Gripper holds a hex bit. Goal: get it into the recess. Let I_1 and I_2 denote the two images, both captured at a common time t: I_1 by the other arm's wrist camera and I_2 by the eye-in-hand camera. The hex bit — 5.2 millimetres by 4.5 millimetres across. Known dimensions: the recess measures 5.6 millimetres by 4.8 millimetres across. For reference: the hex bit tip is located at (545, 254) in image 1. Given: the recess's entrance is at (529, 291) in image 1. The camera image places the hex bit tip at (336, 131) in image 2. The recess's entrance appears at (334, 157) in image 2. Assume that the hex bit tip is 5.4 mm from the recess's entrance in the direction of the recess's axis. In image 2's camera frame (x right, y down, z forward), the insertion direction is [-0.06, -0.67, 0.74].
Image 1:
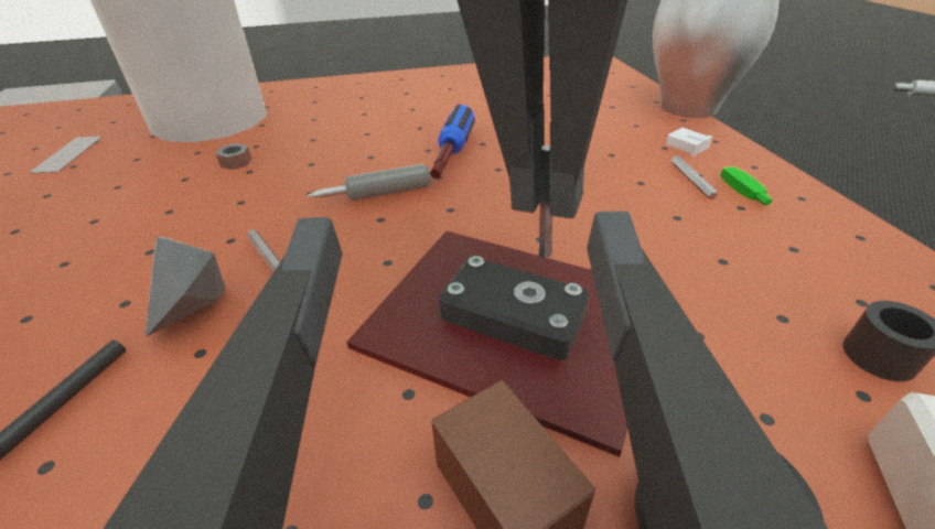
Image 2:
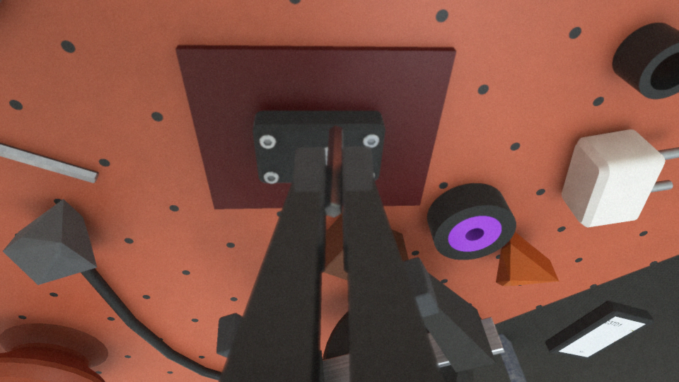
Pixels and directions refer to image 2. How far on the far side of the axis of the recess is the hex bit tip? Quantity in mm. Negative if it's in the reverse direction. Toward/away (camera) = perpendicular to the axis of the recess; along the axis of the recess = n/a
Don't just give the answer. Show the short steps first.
Image 2: tip at (336, 131), recess at (334, 157)
Image 1: tip at (545, 254), recess at (529, 291)
Let g be the gap along the axis, d the offset away from image 2's camera, and s the offset to the right in image 2
s ≈ 1.7 mm
In image 2 it looks -9.1 mm out along the axis: 0.61 g + 0.79 d - 0.01 s = -9.1
In image 1 it looks 14.0 mm out along the axis: 0.74 g - 0.66 d - 0.13 s = 14.0
Solving: g = 5.3 mm, d = -15.6 mm
So: -15.6
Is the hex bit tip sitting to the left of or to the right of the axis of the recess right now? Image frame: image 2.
Right
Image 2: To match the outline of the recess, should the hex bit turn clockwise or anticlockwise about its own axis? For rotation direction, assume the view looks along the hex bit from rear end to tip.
Anticlockwise
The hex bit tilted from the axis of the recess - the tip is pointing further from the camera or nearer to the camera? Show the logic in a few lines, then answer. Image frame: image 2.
Tip at (336, 131)
30 mm back along its center line: (333, 185)
If it were straight, that would be at (342, 189)
The difference has a component of 4.4 px nearer to the camera
At about 2.59 px/mm, that's 4.4 / 2.59 = 1.7 mm
Its rear end leans asin(1.7 / 30) = 3° that way, so its tip points further from the camera
So: Further
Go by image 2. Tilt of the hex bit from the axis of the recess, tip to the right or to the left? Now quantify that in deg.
4 deg right
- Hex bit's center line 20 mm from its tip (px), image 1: (546, 206)
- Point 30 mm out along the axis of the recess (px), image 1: (535, 220)
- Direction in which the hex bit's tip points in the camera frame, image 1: [0.07, 0.82, 0.56]
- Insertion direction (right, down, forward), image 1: [0.02, 0.78, 0.63]
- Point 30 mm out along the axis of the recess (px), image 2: (339, 214)
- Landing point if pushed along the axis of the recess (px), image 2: (335, 122)
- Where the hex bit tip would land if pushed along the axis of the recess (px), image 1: (544, 265)
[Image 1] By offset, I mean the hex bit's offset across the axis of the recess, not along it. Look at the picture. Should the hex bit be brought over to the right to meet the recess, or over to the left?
left
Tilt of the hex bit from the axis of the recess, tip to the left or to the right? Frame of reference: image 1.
Right
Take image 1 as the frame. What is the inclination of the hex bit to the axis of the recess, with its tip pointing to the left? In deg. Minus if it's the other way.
-4
